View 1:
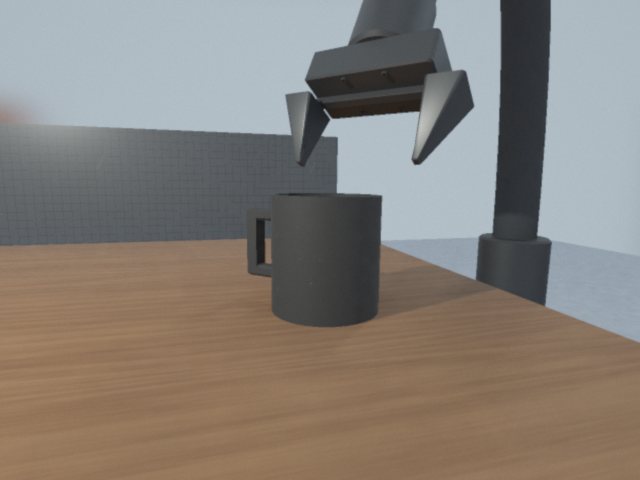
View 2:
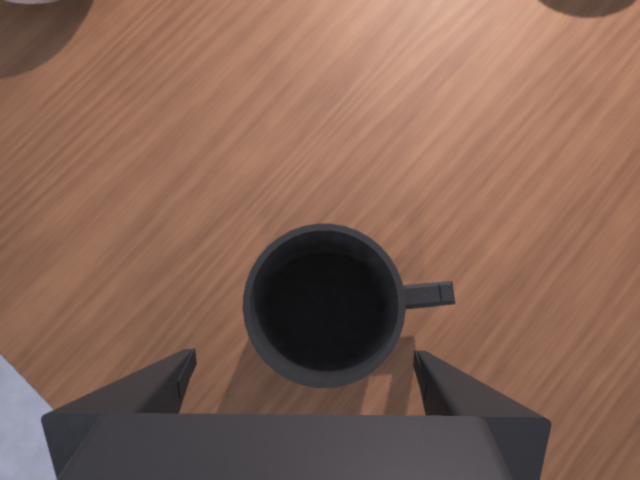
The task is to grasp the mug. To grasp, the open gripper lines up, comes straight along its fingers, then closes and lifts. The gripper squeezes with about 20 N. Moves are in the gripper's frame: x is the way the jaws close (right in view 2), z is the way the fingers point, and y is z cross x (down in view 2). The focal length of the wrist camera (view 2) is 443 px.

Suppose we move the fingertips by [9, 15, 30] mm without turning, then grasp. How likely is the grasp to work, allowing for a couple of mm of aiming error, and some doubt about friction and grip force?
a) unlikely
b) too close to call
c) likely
b

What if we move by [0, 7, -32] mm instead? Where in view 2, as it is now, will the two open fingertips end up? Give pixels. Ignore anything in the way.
[173, 422] and [428, 425]

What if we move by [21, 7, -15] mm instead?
[239, 393] and [471, 395]
